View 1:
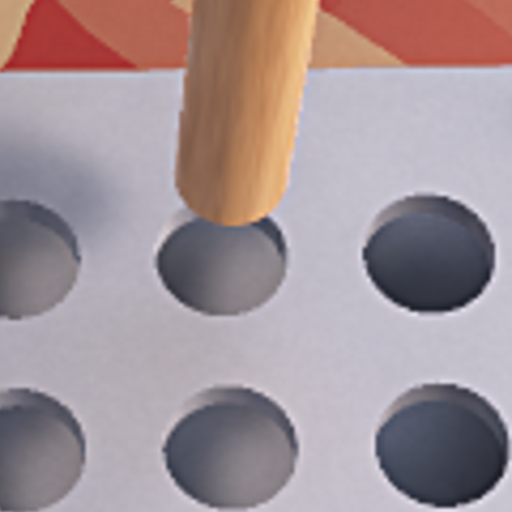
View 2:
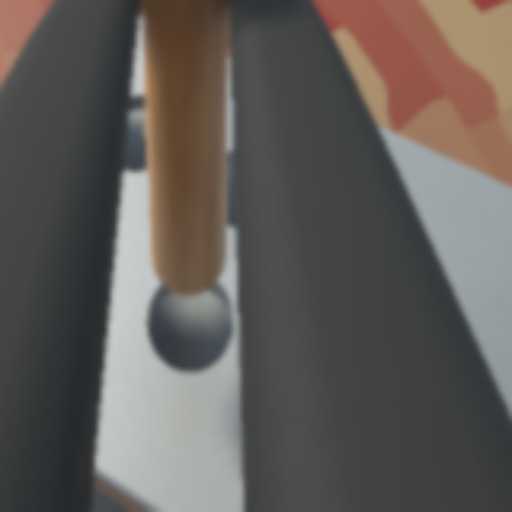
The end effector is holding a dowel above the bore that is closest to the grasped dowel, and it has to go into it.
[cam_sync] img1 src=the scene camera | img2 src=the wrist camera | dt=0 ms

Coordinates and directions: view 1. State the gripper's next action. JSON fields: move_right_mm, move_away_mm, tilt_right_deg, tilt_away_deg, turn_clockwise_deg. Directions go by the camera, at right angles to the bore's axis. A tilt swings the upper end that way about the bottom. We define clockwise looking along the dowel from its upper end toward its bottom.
{"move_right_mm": 0.3, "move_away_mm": -0.3, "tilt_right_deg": 0, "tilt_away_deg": 0, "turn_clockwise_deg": 0}
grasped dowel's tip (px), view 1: (230, 174)
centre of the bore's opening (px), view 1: (221, 256)
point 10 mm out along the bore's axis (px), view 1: (228, 206)
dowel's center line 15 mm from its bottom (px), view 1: (242, 92)
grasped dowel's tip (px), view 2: (189, 252)
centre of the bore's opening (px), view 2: (190, 319)
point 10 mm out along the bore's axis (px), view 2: (189, 275)
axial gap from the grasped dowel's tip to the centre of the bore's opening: 16 mm
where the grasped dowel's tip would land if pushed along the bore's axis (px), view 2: (190, 323)
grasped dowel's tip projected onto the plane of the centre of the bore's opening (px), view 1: (219, 252)
